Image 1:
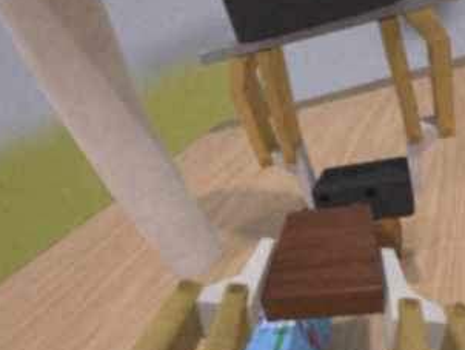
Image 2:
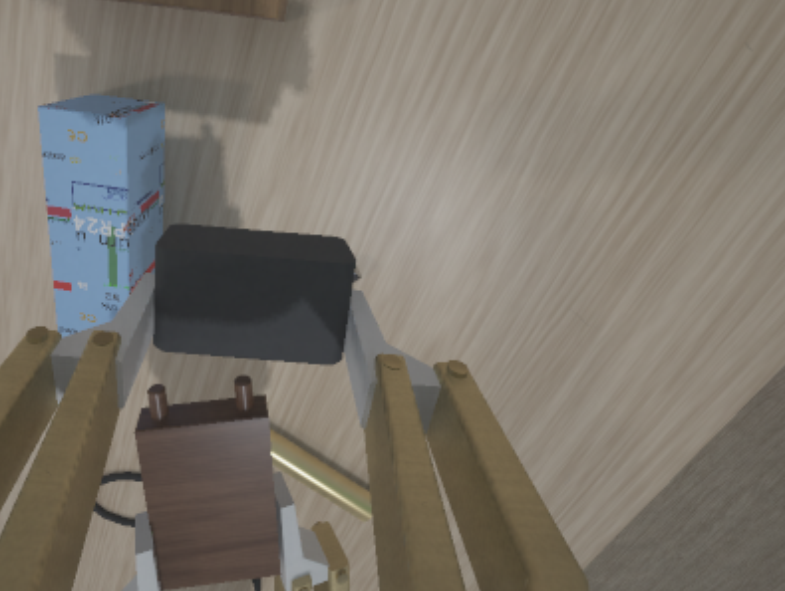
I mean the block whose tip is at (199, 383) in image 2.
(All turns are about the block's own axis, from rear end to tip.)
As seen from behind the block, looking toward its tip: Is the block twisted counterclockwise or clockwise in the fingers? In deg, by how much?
counterclockwise, 12 deg
